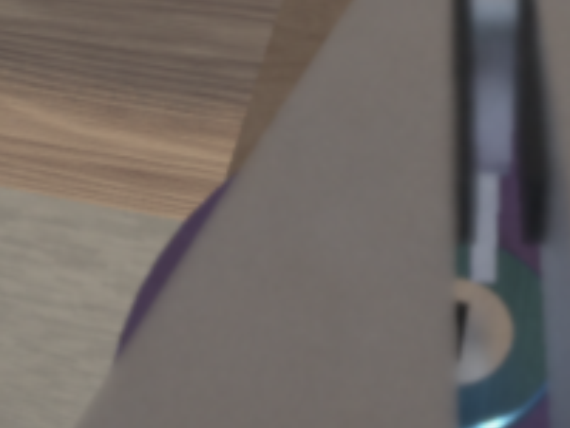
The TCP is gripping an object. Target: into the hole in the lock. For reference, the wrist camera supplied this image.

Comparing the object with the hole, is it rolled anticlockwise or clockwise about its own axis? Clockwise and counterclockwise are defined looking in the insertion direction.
Anticlockwise
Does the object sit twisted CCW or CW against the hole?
It sits twisted 9° CCW.
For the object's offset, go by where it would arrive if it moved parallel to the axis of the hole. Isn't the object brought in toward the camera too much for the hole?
No
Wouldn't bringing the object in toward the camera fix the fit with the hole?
Yes
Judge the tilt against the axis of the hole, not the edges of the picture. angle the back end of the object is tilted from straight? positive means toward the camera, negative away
-13°
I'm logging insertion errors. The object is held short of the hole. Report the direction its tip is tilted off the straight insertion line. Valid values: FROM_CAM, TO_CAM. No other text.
TO_CAM
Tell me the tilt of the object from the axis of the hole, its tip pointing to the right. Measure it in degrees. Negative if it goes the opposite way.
+1
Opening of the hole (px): [452, 330]
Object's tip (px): [481, 274]
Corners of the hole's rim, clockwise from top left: [445, 298], [469, 302], [459, 363], [434, 359]
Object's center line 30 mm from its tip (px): [488, 50]
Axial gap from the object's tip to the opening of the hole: 8.3 mm
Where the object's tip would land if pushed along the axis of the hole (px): [479, 310]
